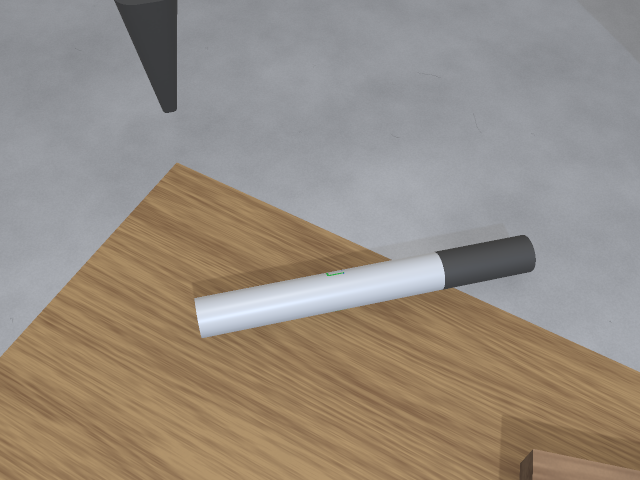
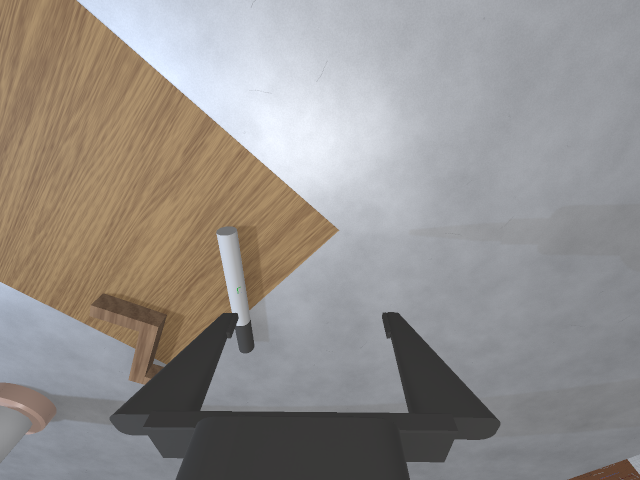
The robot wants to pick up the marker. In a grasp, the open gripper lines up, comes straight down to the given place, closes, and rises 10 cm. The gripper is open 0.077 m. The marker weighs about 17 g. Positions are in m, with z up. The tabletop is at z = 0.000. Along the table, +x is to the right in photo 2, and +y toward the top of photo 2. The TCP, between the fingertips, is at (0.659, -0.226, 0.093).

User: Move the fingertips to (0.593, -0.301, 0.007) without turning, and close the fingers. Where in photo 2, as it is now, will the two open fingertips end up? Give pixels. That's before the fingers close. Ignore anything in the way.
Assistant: (208, 304) and (288, 303)

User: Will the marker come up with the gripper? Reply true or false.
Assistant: true
